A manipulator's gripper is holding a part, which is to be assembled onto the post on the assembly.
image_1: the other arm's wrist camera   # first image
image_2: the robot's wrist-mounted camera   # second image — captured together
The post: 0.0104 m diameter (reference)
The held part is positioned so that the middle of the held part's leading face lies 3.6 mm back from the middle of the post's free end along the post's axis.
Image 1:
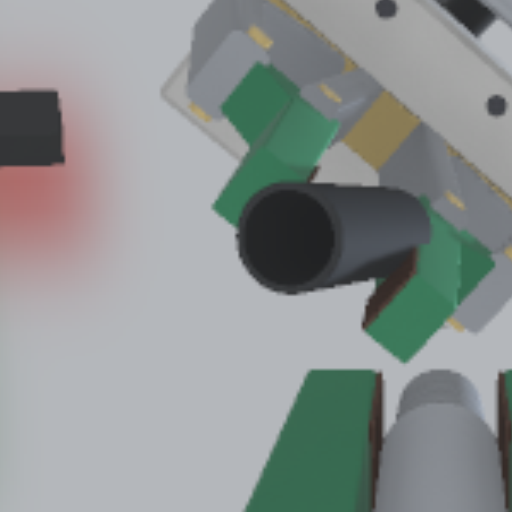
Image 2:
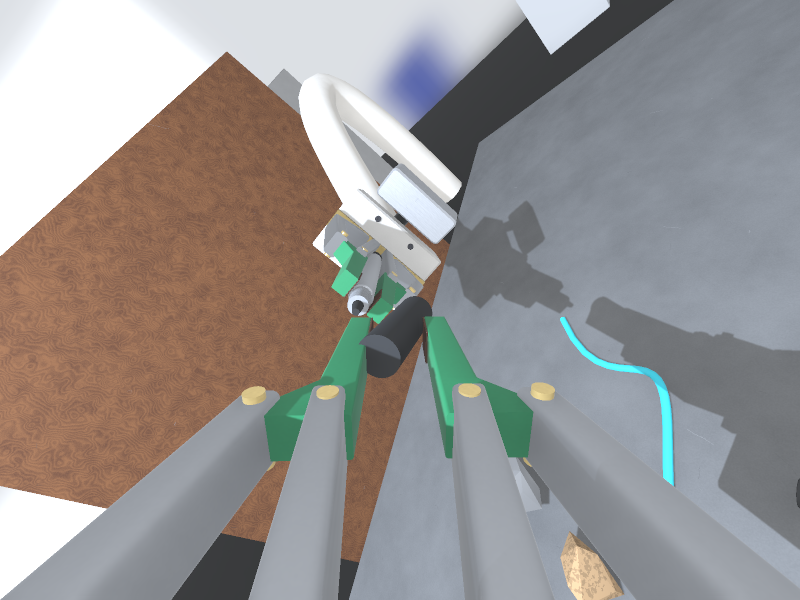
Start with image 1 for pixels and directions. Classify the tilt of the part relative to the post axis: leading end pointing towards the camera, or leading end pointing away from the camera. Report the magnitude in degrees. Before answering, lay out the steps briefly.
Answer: Leading end at (288, 238)
30 mm back along its center line: (364, 233)
If it were straight, that would be at (314, 190)
The difference has a component of 28.4 px away from the camera
At about 6.77 px/mm, that's 28.4 / 6.77 = 4.2 mm
Its rear end leans asin(4.2 / 30) = 8° that way, so its leading end points towards the camera
Answer: Towards, 8°
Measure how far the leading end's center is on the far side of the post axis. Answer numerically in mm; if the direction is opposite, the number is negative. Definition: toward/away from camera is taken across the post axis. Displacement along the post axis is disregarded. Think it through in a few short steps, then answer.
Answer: Image 1: leading end at (288, 238), post at (440, 380)
Image 2: leading end at (415, 312), post at (355, 312)
Let g be the gap along the axis, d the offset away from image 1's camera, and s the offset to the right in image 1
s ≈ -21.4 mm
In image 1 it looks 17.1 mm out along the axis: 0.34 g - 0.92 d - 0.21 s = 17.1
In image 2 it looks -7.9 mm out along the axis: 0.34 g + 0.93 d - 0.12 s = -7.9
Solving: g = 3.3 mm, d = -12.5 mm
Answer: -12.5
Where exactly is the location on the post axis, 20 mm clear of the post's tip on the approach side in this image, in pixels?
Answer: (440, 330)
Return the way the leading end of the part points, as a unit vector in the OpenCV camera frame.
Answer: [-0.24, 0.11, -0.97]
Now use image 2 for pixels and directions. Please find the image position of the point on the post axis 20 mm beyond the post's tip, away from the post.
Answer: (349, 330)
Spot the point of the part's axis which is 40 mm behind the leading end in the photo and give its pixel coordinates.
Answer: (381, 353)
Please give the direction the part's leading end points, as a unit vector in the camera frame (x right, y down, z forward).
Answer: [0.30, -0.27, 0.91]
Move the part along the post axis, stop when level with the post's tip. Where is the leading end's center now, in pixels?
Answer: (415, 309)
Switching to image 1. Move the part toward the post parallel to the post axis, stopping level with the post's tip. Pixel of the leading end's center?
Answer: (284, 245)
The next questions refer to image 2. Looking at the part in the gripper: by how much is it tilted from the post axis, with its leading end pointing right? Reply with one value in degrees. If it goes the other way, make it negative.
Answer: 18
